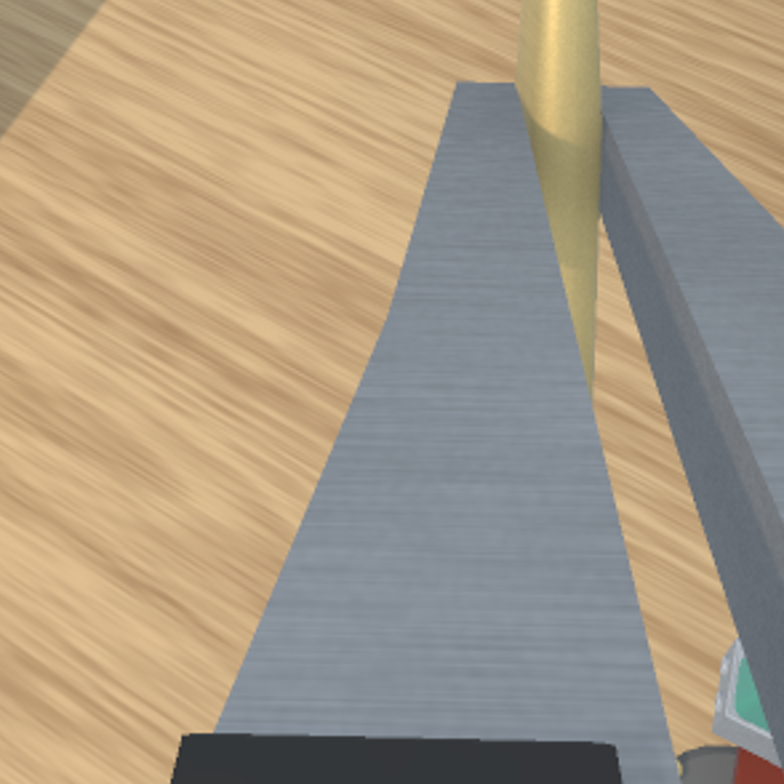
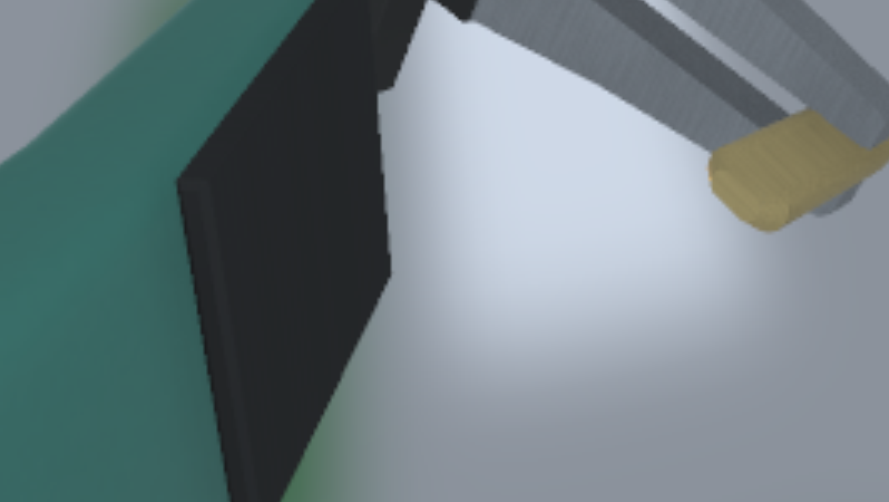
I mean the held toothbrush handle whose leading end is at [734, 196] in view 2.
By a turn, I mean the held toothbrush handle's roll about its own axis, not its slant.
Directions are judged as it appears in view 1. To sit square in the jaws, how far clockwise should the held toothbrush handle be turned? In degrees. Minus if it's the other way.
8
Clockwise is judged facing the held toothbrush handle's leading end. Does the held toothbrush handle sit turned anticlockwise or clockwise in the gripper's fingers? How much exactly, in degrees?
8° clockwise
